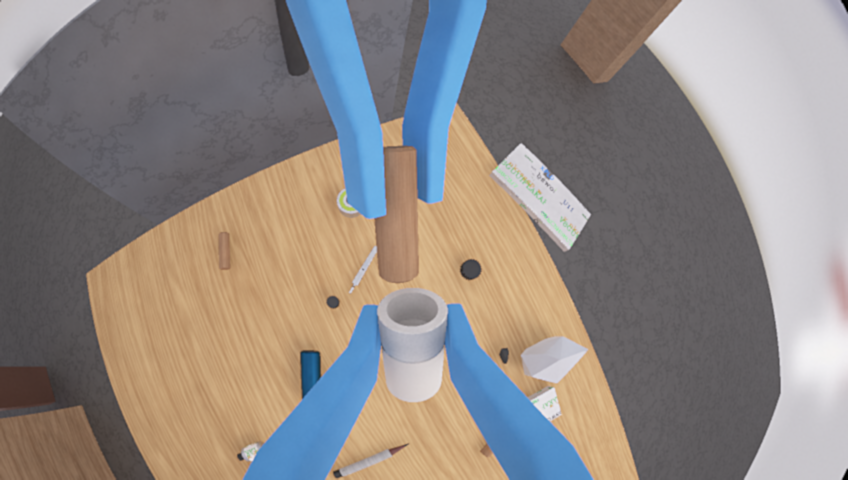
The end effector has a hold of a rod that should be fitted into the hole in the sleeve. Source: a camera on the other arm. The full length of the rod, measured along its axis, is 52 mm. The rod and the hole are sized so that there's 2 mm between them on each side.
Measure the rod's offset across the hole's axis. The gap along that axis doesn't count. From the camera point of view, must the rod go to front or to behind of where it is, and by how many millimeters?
To front, 12.0 mm
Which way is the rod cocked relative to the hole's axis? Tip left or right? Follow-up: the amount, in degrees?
right, 1 degree
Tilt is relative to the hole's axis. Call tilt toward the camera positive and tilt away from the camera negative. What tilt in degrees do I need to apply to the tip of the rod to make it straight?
-7°
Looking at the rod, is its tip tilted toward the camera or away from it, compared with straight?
toward
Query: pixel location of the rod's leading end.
(398, 274)
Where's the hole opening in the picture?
(412, 308)
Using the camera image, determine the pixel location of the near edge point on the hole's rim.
(413, 326)
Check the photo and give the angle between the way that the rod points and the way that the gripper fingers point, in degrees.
7 degrees
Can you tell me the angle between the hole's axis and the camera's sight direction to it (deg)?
49 degrees
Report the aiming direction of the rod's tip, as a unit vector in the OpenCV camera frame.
[0.02, 0.93, 0.37]
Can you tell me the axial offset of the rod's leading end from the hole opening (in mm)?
8.5 mm
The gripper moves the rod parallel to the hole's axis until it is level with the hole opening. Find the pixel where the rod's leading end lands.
(399, 290)
